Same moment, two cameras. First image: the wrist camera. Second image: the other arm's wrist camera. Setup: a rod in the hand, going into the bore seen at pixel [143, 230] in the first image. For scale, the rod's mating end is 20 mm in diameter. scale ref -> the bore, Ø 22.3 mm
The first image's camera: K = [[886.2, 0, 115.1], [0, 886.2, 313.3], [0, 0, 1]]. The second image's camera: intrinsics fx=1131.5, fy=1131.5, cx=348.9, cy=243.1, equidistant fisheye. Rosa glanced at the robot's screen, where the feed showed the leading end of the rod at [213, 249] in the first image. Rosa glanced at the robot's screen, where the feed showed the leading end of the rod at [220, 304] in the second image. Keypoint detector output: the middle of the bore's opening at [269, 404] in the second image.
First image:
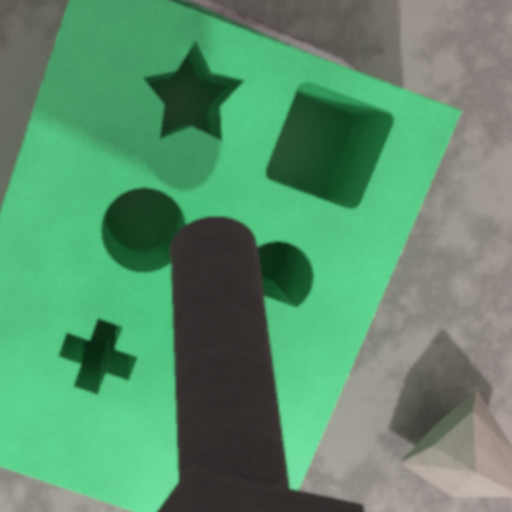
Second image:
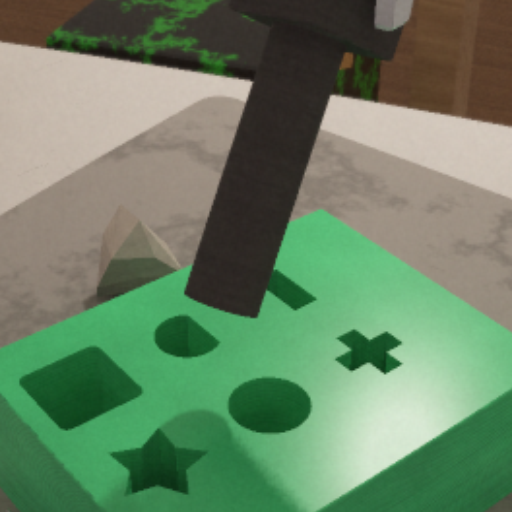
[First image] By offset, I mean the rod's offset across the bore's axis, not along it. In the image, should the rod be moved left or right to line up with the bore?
Left
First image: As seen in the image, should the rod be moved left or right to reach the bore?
Left
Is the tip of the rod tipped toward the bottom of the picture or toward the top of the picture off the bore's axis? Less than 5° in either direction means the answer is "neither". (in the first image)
up
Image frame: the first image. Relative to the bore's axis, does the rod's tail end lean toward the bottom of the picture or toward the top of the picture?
down
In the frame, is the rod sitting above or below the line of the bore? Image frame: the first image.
Below
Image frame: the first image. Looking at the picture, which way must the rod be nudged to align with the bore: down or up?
Up
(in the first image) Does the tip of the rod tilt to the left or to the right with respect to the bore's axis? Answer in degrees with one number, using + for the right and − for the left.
0
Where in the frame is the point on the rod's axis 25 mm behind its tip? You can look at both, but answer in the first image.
[220, 328]
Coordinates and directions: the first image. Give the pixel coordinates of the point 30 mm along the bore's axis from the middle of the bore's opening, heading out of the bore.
[145, 246]
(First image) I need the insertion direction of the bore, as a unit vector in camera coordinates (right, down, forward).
[0.02, -0.21, 0.98]
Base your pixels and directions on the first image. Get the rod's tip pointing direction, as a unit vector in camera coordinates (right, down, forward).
[0.02, -0.73, 0.69]
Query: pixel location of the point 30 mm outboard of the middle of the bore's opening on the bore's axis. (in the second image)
[271, 315]
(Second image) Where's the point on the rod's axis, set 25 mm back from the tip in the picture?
[250, 212]
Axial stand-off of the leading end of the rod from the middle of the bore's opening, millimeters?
26 mm
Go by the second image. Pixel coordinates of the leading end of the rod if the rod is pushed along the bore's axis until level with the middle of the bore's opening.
[222, 381]
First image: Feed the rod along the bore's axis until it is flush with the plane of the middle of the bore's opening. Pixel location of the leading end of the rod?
[204, 234]
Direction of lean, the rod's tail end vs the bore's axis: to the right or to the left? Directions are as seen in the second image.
right
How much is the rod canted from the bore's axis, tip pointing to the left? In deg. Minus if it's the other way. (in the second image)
18
